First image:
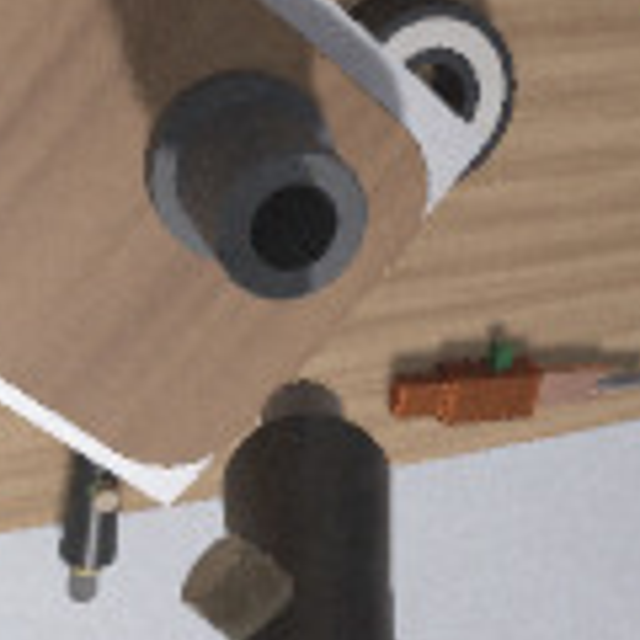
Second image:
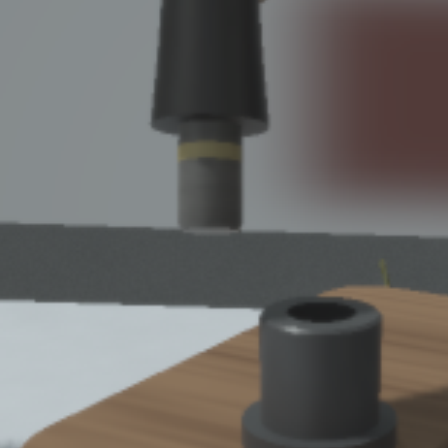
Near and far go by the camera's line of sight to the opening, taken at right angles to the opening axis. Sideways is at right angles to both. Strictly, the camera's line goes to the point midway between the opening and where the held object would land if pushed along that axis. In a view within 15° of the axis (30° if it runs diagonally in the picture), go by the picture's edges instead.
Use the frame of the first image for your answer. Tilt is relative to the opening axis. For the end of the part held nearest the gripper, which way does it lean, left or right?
left
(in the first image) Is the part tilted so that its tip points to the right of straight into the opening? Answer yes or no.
yes
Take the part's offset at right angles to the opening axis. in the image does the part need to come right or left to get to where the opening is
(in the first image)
right
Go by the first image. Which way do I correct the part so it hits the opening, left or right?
right
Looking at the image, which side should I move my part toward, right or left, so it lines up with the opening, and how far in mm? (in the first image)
Right, 9 mm
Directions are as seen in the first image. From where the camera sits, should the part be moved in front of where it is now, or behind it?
in front
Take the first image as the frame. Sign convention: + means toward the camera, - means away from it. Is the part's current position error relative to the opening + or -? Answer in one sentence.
The error is -.
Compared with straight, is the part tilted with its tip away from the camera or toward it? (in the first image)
It's tilted with its tip away from the camera.
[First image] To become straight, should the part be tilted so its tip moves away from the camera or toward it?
It should be tilted so its tip moves toward the camera.
